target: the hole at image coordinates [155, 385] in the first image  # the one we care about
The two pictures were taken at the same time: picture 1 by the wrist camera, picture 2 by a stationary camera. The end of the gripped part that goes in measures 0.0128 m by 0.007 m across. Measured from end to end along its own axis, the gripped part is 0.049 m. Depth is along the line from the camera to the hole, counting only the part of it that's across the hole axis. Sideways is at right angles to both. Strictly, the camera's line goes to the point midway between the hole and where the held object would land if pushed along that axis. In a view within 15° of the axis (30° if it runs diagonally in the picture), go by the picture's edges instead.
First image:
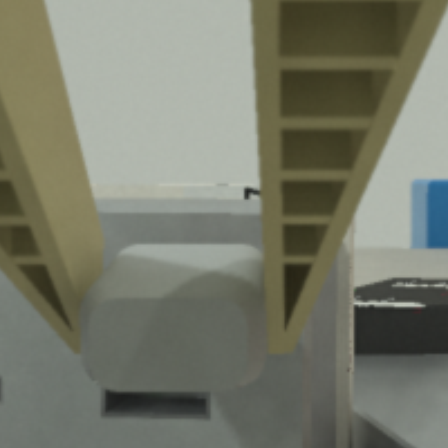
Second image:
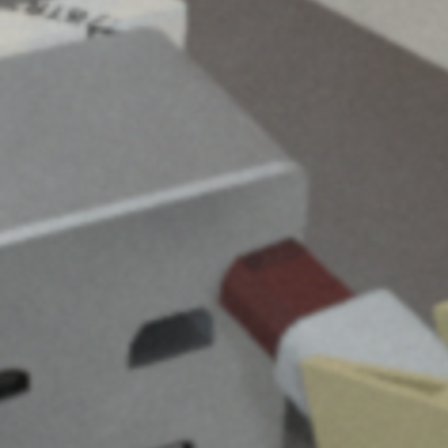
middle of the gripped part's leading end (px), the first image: (198, 272)
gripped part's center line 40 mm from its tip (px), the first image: (175, 327)
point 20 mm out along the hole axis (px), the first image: (122, 408)
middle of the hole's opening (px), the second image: (172, 336)
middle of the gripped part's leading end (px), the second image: (260, 266)
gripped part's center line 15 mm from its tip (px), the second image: (331, 336)
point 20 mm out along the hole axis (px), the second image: (247, 426)
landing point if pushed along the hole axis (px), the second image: (226, 229)
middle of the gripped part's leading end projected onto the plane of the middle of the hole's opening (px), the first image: (210, 267)

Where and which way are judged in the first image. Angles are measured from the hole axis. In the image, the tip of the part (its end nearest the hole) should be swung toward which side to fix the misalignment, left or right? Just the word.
right

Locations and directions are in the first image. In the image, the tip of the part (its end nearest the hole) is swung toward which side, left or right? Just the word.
left

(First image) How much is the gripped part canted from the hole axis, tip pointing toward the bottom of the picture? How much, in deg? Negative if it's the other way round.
-4.2

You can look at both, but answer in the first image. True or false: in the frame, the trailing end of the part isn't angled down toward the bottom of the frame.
False

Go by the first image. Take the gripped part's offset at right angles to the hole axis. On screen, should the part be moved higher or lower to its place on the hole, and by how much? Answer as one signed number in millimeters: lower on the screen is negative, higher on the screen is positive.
-15.2 mm

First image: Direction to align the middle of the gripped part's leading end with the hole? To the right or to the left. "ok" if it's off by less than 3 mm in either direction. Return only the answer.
left

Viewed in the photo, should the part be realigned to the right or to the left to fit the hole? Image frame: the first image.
Left
